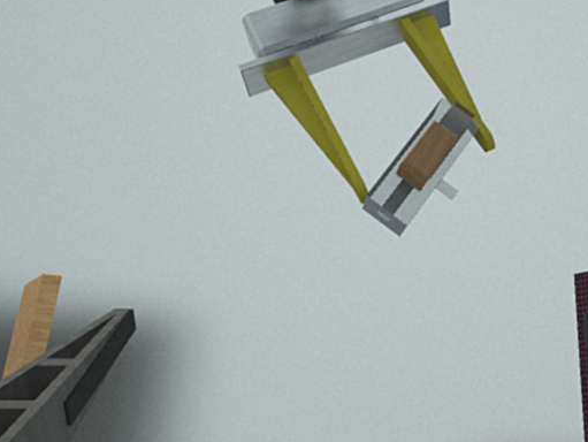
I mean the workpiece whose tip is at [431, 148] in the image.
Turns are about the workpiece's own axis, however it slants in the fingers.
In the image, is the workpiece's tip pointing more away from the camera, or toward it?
toward

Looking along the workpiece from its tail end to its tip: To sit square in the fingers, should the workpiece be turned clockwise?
no

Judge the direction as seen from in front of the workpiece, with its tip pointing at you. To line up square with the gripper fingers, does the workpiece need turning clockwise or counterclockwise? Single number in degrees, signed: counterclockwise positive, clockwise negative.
-30

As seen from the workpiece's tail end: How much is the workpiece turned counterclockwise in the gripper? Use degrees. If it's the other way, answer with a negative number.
-30
